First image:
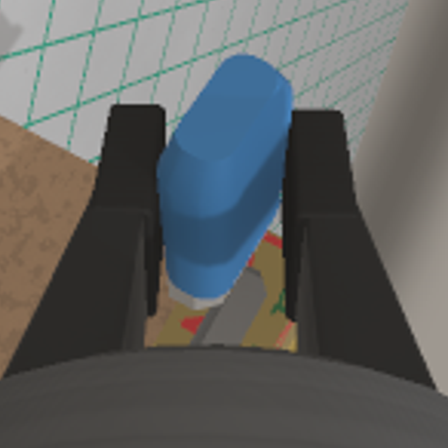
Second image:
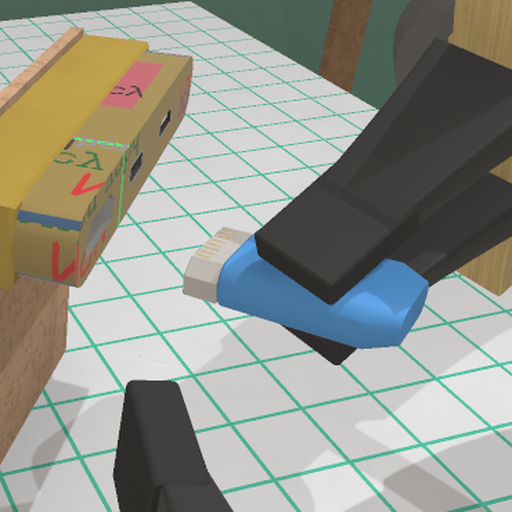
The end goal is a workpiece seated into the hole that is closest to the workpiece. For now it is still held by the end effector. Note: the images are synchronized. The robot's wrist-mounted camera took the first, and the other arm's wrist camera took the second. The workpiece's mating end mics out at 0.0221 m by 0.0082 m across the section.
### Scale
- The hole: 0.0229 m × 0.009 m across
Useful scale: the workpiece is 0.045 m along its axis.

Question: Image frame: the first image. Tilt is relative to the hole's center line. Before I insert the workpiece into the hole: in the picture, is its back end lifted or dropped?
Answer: Lifted
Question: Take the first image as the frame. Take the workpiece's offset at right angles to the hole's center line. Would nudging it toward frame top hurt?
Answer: Yes
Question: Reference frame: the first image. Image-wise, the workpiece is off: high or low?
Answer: High
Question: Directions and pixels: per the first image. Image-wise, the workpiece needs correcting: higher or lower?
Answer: Lower
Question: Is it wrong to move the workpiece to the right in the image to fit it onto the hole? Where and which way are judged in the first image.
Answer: Yes
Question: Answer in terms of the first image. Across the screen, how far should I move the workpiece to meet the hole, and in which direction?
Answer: 4.0 mm to the left
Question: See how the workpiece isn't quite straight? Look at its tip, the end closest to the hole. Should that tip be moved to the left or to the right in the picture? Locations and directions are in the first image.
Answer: Right
